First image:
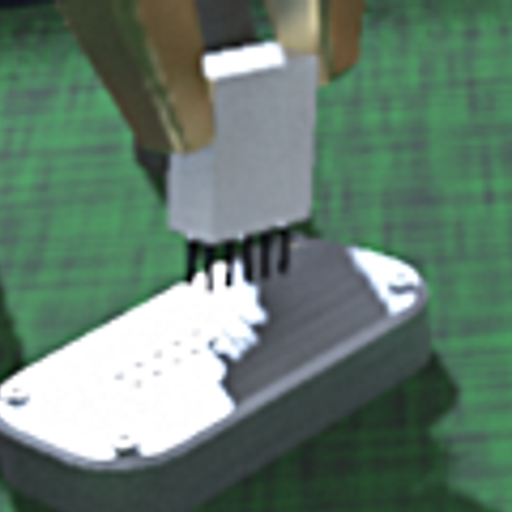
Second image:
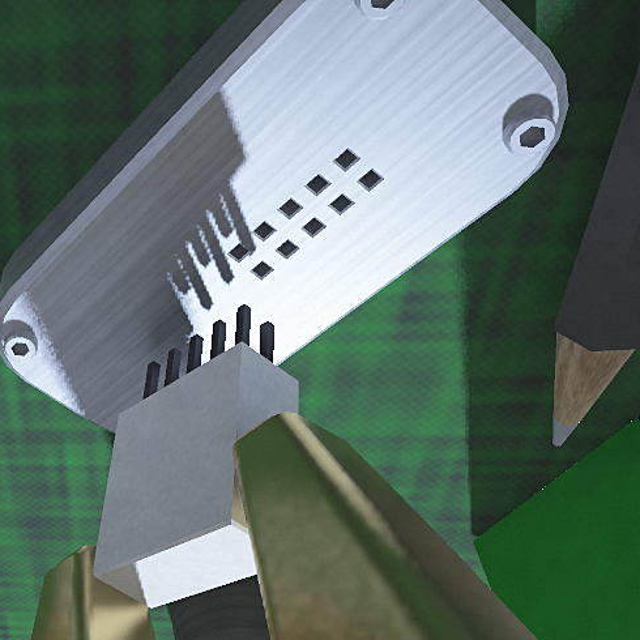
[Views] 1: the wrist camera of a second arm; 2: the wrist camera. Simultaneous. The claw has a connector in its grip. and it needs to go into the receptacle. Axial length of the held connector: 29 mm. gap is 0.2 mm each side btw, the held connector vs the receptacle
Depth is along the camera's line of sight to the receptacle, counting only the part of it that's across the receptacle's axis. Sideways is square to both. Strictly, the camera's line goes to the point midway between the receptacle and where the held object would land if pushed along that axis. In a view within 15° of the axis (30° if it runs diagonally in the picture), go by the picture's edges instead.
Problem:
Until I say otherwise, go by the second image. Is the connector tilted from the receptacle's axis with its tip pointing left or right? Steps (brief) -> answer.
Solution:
Tip at [208, 345]
20 mm back along its center line: [194, 493]
If it were straight, that would be at [224, 476]
The difference has a component of 34.7 px left
At about 10.5 px/mm, that's 34.7 / 10.5 = 3.3 mm
Its tail end leans asin(3.3 / 20) = 9° that way, so its tip points right
=> right
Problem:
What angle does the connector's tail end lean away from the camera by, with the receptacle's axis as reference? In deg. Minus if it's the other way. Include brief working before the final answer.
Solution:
Tip at [208, 345]
20 mm back along its center line: [194, 493]
If it were straight, that would be at [224, 476]
The difference has a component of 16.2 px farther from the camera
At about 6.99 px/mm, that's 16.2 / 6.99 = 2.3 mm
Its tail end leans asin(2.3 / 20) = 7° that way, so its tip points closer to the camera
=> 7
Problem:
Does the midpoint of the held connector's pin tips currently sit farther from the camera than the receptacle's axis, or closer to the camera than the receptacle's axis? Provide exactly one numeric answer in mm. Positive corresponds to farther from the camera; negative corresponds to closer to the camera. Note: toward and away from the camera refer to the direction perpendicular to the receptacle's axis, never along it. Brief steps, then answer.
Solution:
The second image: tip at [208, 345], receptacle at [302, 218]
The first image: tip at [237, 280], receptacle at [167, 358]
Let g be the gap along the axis, d the offset away from the second image's camera, and s the offset to the right in the second image
s ≈ -12.1 mm
In the second image it looks 10.4 mm out along the axis: 0.54 g + 0.84 d + 0.1 s = 10.4
In the first image it looks 8.8 mm out along the axis: 0.89 g + 0.46 d - 0.05 s = 8.8
Solving: g = 3.1 mm, d = 11.8 mm
=> 11.8
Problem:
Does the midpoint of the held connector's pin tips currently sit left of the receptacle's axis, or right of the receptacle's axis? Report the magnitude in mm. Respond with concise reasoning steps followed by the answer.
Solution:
Tip at [208, 345], receptacle at [302, 218]
Gap along the axis ≈ 3.1 mm
Pushed straight in, it lands at [206, 329]
Its miss has a component of 116.1 px left
Scale that way ≈ 9.6 px/mm
Offset = 116.1 / 9.6 = 12.1 mm
=> left, 12.1 mm
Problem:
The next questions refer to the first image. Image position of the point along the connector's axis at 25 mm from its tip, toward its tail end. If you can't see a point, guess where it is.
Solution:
[244, 88]
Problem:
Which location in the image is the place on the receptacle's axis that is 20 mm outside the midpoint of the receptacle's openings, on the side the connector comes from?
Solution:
[147, 213]
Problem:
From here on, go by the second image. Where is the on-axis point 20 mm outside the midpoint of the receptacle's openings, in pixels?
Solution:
[339, 337]
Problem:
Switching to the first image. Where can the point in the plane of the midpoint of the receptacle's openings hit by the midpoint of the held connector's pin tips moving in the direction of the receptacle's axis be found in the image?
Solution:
[239, 301]
